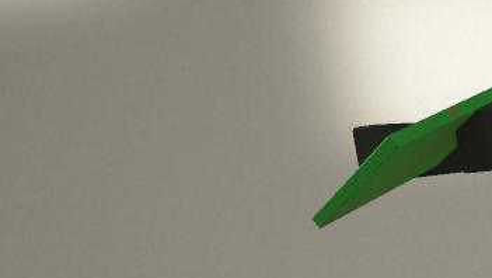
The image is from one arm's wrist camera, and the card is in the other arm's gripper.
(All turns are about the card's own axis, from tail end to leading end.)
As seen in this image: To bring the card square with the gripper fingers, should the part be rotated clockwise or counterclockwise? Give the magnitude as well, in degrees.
28° clockwise
